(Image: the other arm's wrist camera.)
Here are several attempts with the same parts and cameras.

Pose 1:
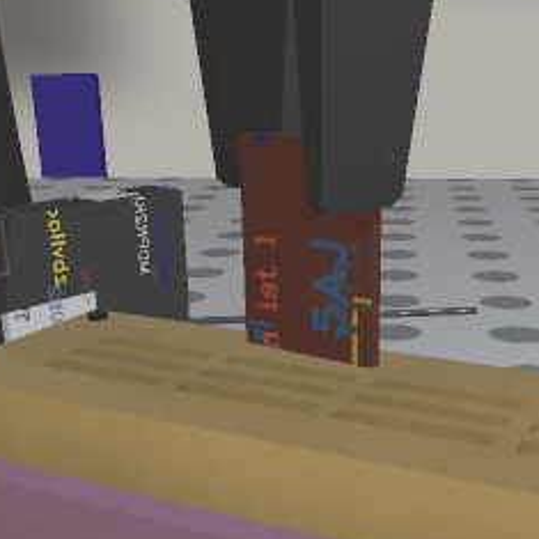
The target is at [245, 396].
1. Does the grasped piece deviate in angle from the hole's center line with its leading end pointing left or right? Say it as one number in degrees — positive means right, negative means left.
0
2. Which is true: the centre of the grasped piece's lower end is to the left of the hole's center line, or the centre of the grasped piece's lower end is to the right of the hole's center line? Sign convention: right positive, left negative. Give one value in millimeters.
+10.6
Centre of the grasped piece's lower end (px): [309, 353]
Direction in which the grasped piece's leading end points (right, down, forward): [0.01, 0.93, 0.37]

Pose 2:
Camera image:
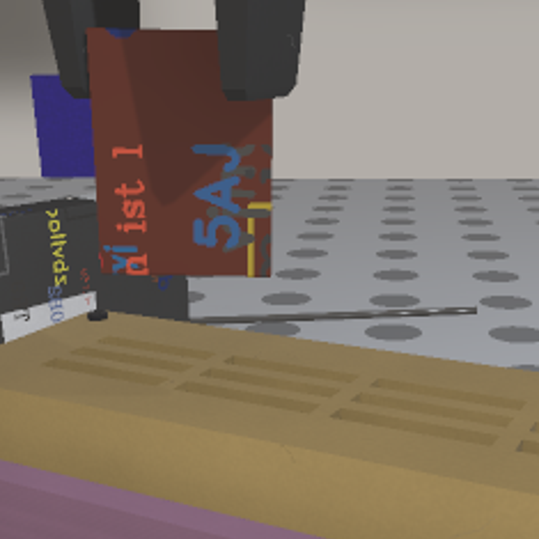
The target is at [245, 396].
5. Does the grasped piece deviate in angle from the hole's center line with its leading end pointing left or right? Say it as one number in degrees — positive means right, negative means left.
-2
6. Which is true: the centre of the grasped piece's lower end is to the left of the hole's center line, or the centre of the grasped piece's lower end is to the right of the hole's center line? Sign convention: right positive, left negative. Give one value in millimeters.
-8.0
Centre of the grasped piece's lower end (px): [187, 274]
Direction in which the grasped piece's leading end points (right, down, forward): [-0.02, 0.93, 0.37]

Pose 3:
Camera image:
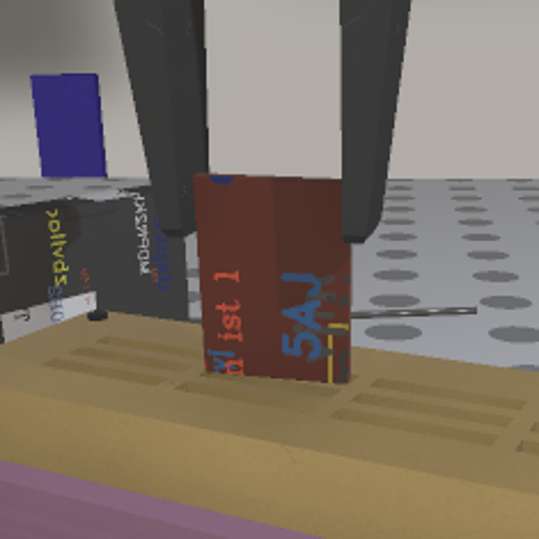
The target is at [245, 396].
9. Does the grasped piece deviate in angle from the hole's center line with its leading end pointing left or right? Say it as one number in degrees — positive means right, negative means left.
0
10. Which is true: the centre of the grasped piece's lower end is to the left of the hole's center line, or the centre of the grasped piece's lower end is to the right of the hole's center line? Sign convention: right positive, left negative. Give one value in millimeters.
+5.4
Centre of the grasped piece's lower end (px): [276, 376]
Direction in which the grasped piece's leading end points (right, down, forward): [0.01, 0.89, 0.45]

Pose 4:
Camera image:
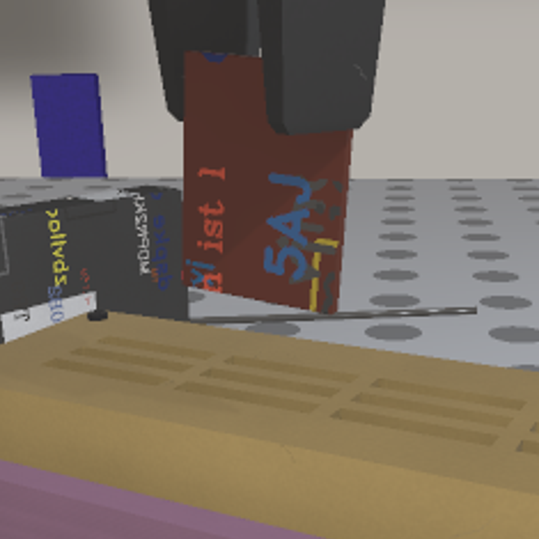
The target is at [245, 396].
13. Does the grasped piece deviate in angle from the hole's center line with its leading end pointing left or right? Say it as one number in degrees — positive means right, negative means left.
-4
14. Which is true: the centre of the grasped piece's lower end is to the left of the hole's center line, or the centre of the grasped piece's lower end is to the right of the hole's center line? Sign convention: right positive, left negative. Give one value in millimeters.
+2.5
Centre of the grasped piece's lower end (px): [257, 298]
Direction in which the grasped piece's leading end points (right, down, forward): [-0.07, 0.91, 0.41]
